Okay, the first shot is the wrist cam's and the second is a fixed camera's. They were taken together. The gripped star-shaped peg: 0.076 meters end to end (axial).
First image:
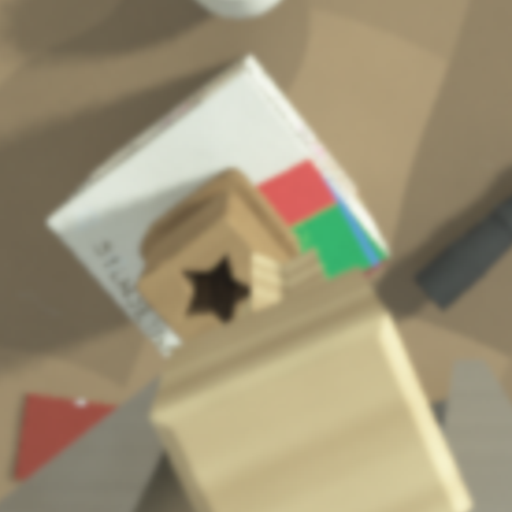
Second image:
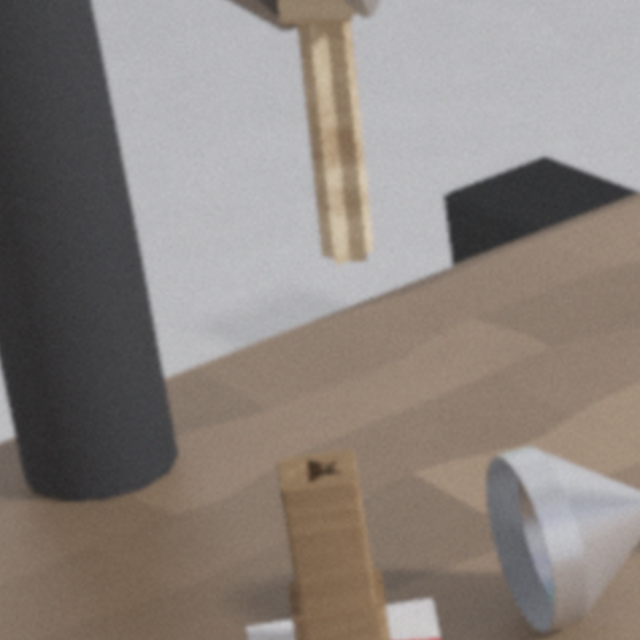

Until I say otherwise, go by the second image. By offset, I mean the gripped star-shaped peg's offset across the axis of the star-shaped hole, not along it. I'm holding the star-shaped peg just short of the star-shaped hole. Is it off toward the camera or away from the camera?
It's off away from the camera.

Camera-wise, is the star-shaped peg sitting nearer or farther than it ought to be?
farther

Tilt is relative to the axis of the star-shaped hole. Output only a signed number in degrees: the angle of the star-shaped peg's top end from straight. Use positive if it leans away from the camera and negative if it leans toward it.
2.1

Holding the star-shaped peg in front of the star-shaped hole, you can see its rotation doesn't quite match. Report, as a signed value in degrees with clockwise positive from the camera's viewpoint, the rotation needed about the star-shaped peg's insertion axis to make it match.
-14.7 degrees

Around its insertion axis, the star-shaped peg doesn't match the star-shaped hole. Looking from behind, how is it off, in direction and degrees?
Clockwise by 14.7°

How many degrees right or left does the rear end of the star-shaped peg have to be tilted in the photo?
2.3° left.

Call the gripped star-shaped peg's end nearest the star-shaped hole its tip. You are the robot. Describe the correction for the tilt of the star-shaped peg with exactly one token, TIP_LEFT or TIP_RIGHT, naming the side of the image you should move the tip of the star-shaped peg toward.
TIP_RIGHT

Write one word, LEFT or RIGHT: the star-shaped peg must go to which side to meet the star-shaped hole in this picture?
LEFT

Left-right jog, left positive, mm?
13.4 mm

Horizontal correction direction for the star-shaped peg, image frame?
left
